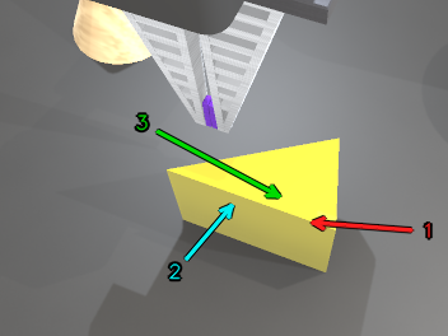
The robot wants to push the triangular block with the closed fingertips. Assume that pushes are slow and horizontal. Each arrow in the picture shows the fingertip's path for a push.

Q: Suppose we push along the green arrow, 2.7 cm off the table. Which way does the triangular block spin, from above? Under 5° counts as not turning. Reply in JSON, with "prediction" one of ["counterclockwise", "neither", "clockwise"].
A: {"prediction": "counterclockwise"}
